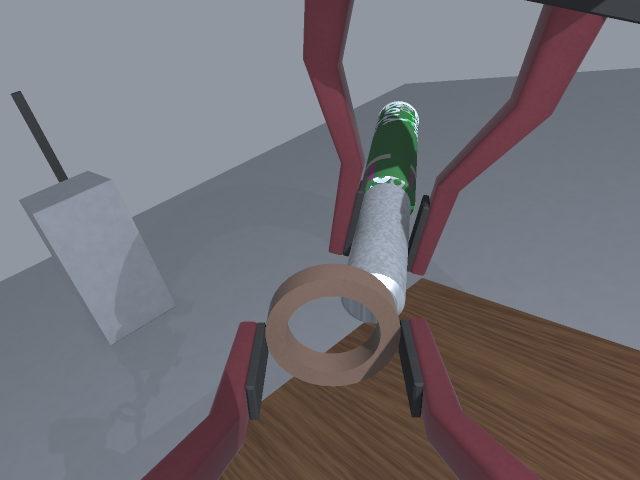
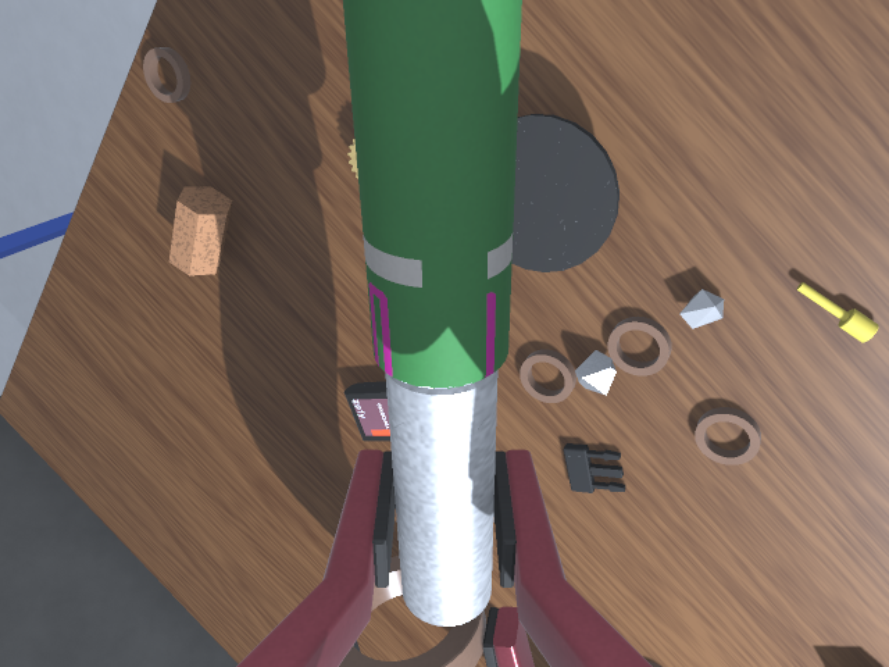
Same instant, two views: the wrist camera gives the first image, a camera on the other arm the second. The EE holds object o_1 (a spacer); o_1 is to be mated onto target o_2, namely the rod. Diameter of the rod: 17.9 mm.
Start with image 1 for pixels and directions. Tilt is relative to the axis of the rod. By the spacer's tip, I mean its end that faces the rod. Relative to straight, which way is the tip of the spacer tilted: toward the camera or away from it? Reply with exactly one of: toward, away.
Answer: away
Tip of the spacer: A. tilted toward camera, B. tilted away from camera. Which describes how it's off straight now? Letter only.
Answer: B
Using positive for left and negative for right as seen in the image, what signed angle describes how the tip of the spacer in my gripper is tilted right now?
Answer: 9°
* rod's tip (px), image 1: (371, 303)
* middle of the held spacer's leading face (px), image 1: (332, 318)
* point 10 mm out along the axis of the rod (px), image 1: (368, 328)
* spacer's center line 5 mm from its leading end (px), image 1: (332, 330)
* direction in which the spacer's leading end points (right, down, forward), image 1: [0.01, -0.47, 0.88]
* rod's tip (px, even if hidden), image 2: (447, 593)
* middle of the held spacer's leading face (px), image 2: (402, 611)
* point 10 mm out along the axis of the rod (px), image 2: (447, 623)
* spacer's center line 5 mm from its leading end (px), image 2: (406, 628)
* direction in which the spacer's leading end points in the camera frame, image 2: [-0.17, -0.89, -0.43]
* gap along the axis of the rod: 7.8 mm
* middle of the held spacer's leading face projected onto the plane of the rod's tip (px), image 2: (400, 587)
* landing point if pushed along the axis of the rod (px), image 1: (336, 299)
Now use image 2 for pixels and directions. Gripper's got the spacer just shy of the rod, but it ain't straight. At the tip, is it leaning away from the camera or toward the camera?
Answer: Away
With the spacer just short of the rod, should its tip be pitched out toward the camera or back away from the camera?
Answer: Out toward the camera
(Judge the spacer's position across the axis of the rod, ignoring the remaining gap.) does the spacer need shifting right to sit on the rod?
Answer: yes
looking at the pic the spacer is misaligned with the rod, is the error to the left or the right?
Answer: to the left
